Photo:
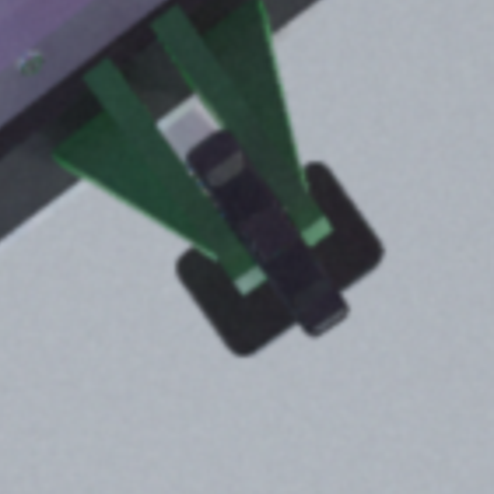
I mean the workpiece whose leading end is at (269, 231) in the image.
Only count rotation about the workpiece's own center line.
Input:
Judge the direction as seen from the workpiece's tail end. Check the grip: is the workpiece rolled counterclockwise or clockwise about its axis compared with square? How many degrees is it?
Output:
1° counterclockwise
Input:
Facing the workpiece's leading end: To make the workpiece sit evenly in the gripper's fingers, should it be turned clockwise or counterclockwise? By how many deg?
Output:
1° counterclockwise
